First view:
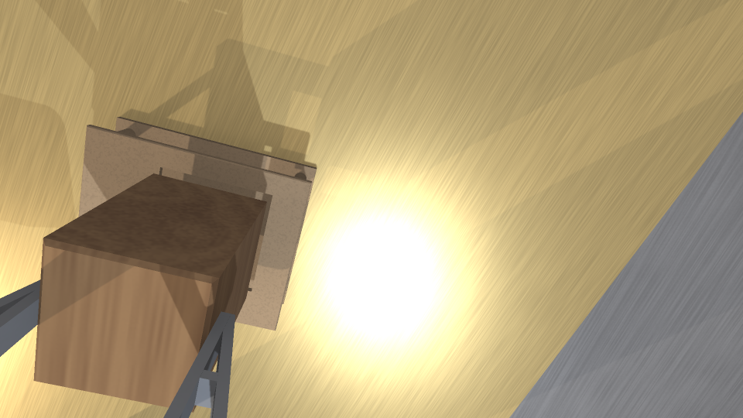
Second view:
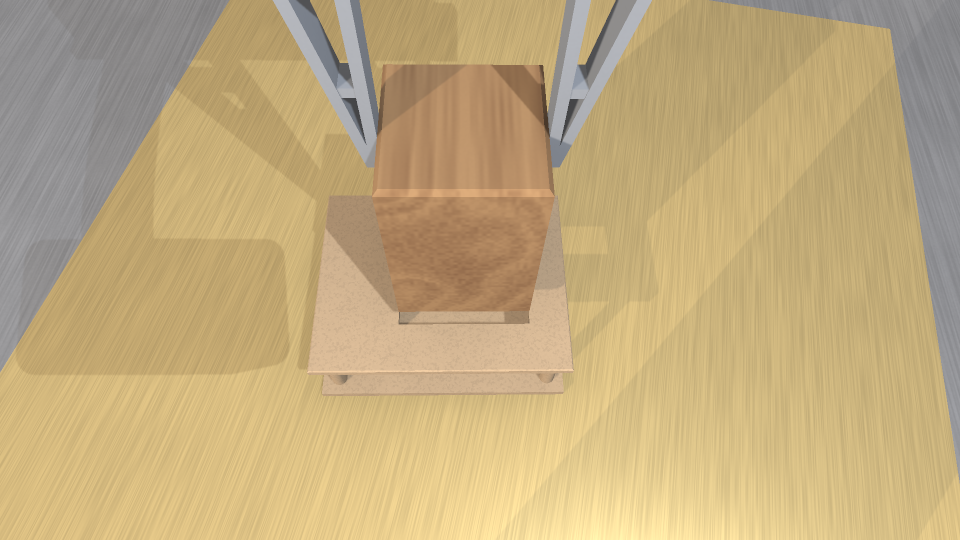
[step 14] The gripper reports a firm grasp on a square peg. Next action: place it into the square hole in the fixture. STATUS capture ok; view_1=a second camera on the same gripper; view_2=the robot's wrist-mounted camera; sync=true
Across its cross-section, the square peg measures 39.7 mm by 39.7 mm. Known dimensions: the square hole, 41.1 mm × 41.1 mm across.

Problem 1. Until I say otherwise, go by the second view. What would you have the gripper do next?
It's lined up and straight, so slide it straight in.

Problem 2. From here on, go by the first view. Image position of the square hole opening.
(207, 232)

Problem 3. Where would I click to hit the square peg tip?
(203, 237)

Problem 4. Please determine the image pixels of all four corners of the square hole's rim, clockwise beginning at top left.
(160, 167), (272, 195), (251, 291), (146, 267)

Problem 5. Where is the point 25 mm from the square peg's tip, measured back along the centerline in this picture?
(178, 266)

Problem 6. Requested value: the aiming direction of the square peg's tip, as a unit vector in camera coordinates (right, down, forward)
[-0.02, -0.31, 0.95]

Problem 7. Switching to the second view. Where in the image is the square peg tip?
(464, 256)

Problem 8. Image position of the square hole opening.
(464, 266)

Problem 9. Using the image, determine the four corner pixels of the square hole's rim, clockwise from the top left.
(404, 214), (523, 214), (529, 323), (398, 324)

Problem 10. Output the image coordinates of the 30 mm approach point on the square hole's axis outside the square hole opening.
(463, 216)

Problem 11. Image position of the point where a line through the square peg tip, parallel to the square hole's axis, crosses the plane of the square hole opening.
(464, 265)

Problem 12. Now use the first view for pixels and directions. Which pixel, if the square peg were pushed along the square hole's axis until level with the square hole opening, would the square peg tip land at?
(208, 231)
